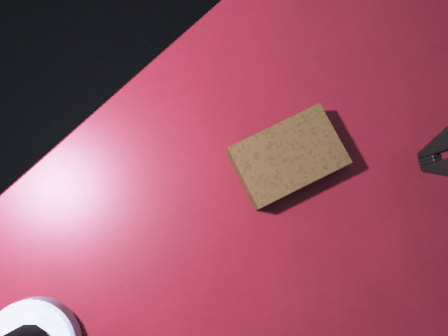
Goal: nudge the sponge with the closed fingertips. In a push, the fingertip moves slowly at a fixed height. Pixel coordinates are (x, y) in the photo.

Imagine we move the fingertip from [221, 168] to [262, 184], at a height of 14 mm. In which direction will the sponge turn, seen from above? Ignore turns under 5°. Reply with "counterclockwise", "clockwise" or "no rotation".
counterclockwise
